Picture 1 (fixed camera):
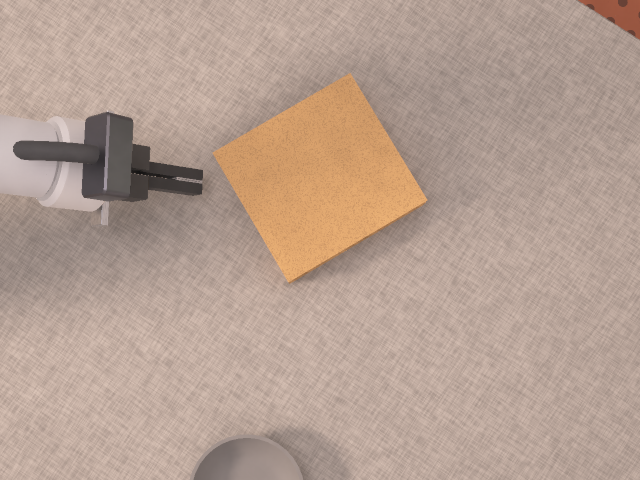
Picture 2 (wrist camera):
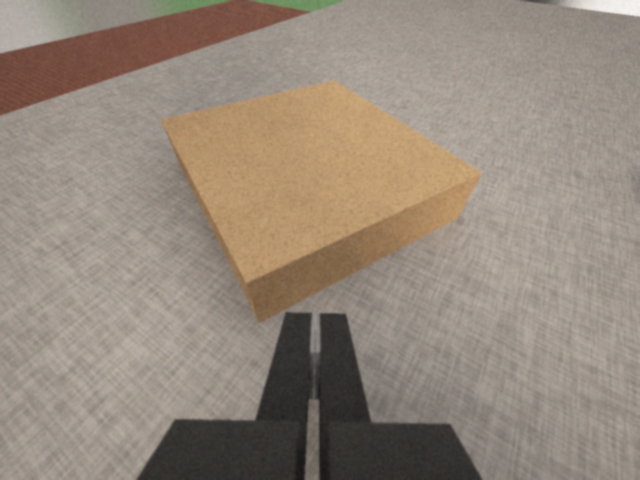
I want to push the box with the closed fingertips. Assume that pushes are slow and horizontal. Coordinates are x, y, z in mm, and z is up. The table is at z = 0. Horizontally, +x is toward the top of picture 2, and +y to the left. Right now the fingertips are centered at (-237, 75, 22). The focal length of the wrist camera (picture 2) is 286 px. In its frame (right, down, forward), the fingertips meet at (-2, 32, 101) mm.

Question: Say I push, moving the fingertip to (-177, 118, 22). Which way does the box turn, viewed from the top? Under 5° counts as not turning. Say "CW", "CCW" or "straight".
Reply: CW

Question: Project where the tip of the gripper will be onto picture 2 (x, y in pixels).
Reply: (227, 212)

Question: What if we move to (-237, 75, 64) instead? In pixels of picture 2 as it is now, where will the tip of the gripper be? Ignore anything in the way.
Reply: (317, 258)

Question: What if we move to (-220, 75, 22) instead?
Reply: (315, 289)

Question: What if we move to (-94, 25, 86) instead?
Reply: (416, 10)

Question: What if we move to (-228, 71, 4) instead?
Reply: (325, 327)
